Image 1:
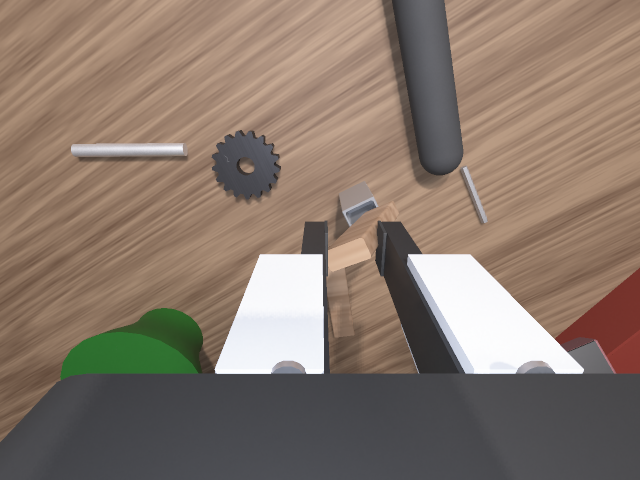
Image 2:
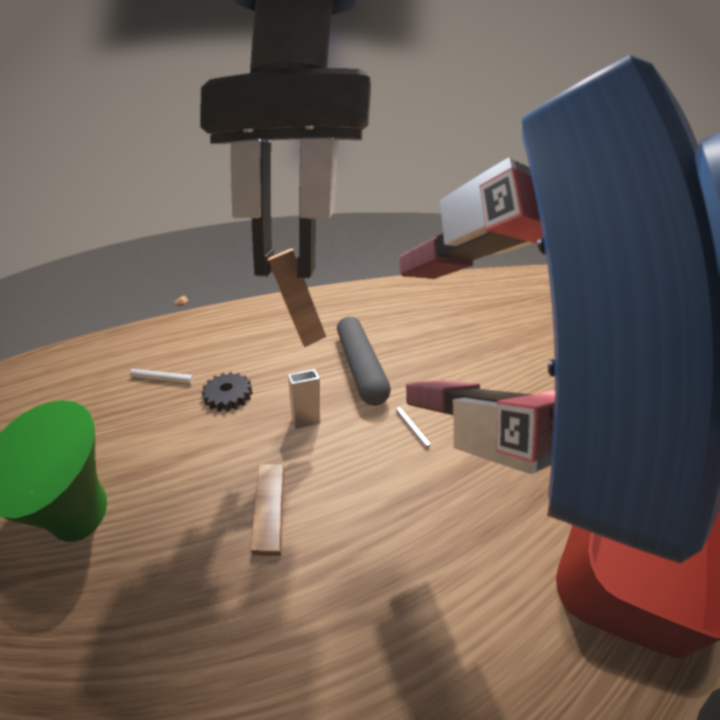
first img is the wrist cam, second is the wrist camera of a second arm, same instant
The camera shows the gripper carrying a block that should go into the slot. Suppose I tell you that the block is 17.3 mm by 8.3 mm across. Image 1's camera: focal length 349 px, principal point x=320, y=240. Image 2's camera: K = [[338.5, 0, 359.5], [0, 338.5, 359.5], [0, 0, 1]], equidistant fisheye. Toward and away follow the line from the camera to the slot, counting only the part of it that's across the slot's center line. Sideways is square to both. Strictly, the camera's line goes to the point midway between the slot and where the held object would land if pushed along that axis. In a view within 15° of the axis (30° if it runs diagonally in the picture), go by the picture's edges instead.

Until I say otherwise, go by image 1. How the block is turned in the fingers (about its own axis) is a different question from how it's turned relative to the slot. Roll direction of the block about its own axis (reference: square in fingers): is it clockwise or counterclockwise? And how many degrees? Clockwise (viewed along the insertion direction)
28 deg counterclockwise

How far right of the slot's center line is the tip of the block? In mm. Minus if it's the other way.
10

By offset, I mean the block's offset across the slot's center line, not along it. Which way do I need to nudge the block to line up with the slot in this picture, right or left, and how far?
Left, 10 mm

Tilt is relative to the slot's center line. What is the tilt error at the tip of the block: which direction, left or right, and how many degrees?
Right, 17°

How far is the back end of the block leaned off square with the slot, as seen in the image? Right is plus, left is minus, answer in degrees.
-17°

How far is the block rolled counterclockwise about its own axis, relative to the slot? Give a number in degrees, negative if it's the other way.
1

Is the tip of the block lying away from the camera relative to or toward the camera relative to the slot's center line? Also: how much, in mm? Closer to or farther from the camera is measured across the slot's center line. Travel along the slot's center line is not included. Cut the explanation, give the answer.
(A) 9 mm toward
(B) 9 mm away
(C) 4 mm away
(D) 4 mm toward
D

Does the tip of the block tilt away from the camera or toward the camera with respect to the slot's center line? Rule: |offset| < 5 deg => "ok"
away

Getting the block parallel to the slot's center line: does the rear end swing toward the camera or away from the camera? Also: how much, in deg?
12 deg away

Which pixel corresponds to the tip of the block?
x=381, y=213

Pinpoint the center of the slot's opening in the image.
x=361, y=212

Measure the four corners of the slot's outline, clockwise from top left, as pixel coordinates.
x=344, y=212, x=372, y=199, x=378, y=212, x=351, y=225

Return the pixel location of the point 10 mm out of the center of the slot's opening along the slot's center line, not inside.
x=363, y=217

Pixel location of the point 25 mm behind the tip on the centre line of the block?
x=370, y=226

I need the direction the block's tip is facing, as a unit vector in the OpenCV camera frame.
[0.35, -0.30, 0.89]

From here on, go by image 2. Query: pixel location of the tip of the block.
x=314, y=340

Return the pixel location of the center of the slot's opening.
x=303, y=376

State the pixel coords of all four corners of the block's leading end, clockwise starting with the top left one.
x=301, y=343, x=323, y=333, x=327, y=336, x=304, y=347

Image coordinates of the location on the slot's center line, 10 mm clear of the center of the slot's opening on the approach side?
x=303, y=364

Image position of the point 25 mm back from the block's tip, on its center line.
x=301, y=308

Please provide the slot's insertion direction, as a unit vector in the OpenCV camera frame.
[-0.06, 0.83, 0.55]

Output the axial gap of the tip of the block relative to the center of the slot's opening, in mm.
26

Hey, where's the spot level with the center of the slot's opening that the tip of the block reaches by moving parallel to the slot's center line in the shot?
x=314, y=371

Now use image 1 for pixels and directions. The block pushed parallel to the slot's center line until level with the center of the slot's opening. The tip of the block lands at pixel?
x=374, y=200

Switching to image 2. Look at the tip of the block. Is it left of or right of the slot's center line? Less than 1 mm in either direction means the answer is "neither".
right

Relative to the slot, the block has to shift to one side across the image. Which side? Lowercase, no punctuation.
left
